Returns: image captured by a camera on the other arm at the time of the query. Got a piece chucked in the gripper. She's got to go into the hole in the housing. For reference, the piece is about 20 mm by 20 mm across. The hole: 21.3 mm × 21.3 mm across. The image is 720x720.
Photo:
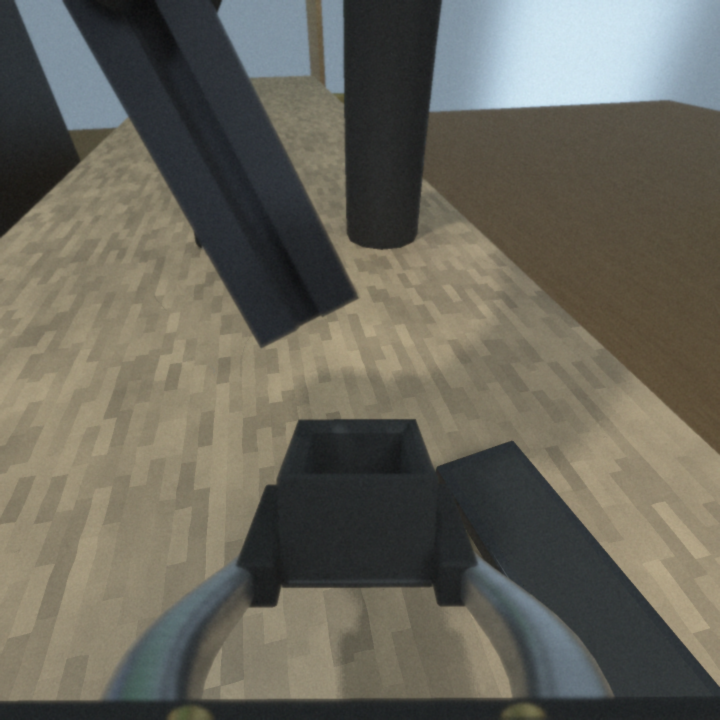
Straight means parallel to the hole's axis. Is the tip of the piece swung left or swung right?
It's swung right.
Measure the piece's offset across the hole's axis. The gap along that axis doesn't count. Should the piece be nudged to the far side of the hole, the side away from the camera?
No
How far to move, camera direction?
3.0 mm toward the camera.
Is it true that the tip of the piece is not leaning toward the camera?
No
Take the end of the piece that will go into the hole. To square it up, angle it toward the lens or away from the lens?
Away from the lens
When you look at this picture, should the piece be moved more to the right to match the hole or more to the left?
right
